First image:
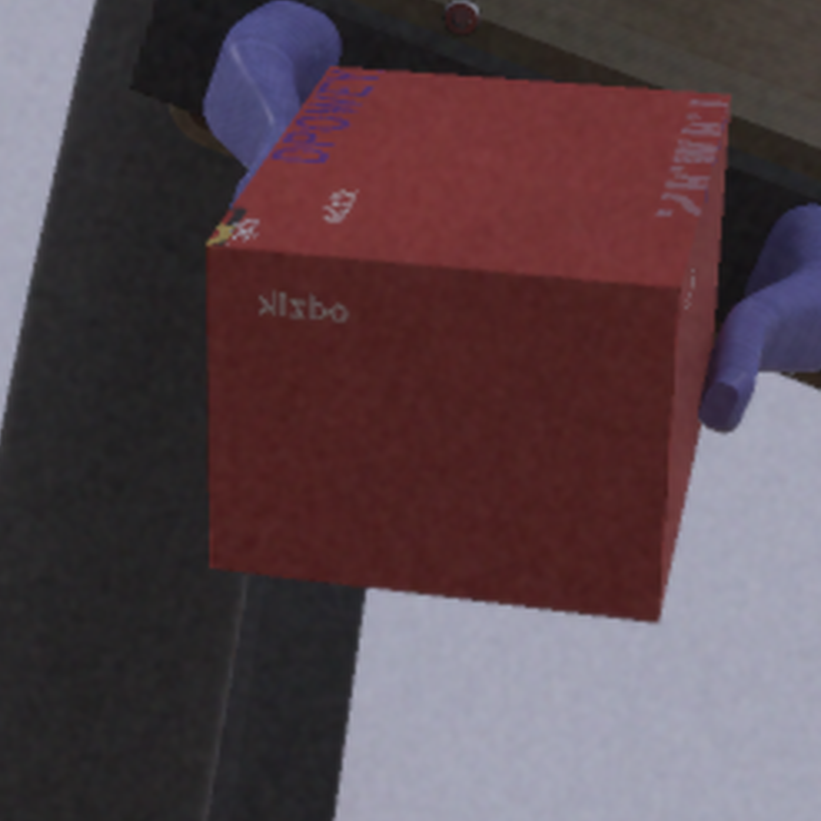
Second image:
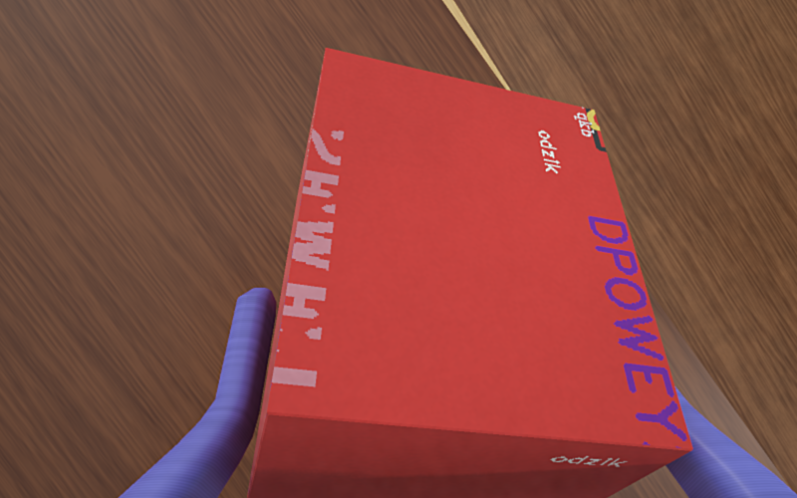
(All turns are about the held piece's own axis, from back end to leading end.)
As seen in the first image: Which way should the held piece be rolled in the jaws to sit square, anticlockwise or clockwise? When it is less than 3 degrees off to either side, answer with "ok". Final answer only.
Clockwise
